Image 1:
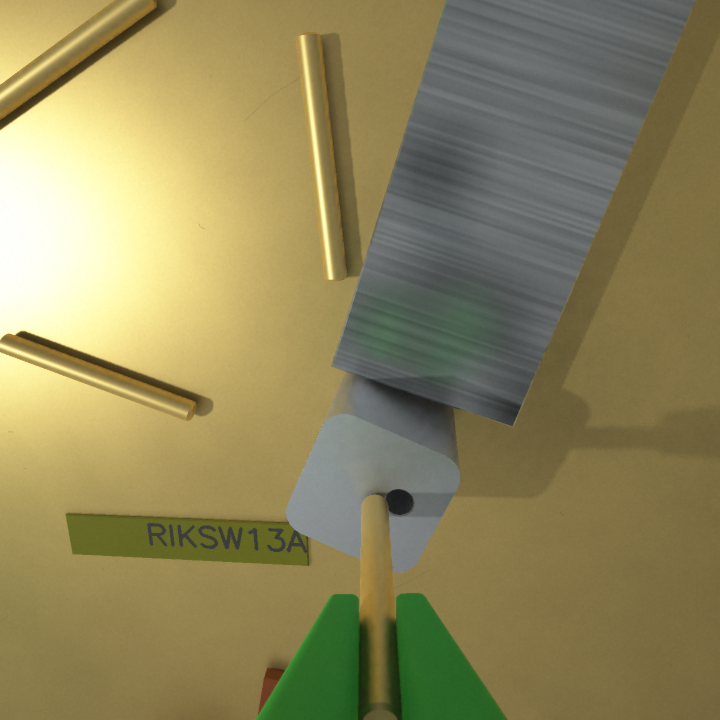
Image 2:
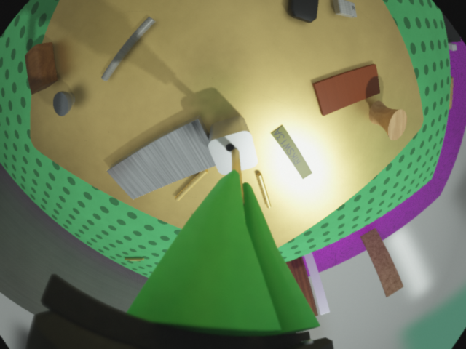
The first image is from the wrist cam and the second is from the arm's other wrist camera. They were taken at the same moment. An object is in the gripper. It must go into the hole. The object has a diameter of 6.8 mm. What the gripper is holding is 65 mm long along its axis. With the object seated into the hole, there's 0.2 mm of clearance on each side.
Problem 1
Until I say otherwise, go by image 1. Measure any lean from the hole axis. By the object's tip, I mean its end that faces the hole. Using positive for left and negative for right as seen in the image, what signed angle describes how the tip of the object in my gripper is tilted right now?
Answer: 6°

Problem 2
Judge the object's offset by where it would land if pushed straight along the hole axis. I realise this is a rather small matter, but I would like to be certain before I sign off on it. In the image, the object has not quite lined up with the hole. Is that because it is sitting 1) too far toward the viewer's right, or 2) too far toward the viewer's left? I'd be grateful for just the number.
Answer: 2

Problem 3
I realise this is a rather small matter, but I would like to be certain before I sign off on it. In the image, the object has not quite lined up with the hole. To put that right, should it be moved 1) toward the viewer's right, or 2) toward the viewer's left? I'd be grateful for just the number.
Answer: 1

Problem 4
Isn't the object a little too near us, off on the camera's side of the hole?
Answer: No

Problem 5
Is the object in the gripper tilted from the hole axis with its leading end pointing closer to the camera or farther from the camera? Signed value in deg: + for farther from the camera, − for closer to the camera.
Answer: 1

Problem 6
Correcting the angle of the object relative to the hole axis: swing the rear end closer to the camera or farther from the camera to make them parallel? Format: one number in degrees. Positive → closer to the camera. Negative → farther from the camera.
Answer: -1
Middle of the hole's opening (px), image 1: (398, 503)
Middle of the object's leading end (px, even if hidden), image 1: (374, 505)
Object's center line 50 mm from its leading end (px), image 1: (378, 652)
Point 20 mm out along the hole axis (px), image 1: (394, 549)
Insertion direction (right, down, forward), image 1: [0.11, -0.28, 0.95]
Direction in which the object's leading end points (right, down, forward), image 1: [0.02, -0.28, 0.96]
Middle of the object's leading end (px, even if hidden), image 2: (235, 152)
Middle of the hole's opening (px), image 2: (230, 147)
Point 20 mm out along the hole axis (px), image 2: (231, 160)
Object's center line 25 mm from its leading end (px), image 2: (236, 167)
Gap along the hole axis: 0.0 cm
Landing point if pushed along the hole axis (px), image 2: (235, 151)
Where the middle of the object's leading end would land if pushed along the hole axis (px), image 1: (374, 504)

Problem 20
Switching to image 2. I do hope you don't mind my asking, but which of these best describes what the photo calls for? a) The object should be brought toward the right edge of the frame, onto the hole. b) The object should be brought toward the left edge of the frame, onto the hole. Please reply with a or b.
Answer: b

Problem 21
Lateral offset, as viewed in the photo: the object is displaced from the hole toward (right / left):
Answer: Right
